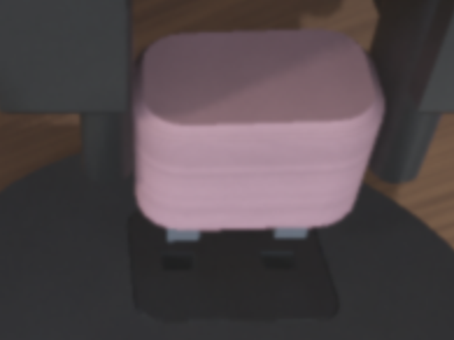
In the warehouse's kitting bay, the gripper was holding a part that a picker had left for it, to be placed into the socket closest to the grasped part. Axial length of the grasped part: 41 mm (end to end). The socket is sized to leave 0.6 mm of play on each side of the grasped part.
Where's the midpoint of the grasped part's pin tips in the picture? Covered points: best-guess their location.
[235, 232]

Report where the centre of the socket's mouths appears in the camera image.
[229, 260]

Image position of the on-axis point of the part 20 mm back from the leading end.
[244, 166]

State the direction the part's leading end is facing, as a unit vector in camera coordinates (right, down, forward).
[0.04, 0.55, 0.83]

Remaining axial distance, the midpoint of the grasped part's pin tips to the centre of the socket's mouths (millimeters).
8 mm

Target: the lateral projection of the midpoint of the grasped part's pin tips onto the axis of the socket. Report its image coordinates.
[235, 233]

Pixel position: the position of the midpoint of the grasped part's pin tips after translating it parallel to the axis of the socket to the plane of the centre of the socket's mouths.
[229, 259]

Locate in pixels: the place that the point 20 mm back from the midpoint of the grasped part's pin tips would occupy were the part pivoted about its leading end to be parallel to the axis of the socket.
[252, 156]

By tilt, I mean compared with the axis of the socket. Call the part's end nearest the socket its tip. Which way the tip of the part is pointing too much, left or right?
It points too much to the right.

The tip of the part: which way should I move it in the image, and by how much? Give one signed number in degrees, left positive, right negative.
3°

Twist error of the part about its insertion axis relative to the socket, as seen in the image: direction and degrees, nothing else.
clockwise 3°

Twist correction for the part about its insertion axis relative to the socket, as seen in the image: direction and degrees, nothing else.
counterclockwise 3°

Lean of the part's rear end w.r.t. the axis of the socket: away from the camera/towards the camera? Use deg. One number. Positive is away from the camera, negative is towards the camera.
-9
